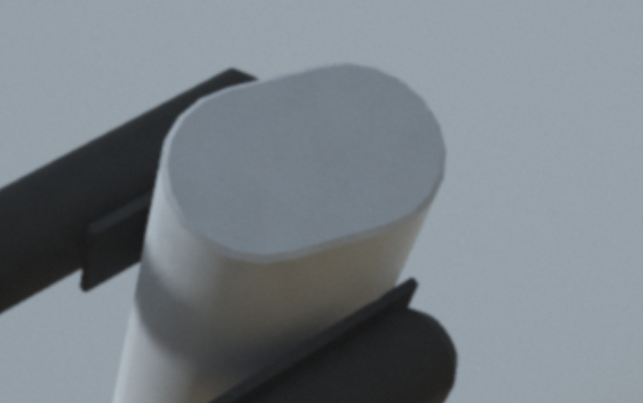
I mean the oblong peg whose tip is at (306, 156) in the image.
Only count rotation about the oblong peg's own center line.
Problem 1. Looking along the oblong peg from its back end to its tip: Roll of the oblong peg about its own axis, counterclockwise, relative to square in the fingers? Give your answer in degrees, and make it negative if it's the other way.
15

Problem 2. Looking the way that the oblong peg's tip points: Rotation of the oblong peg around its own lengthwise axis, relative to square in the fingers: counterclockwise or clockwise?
Counterclockwise
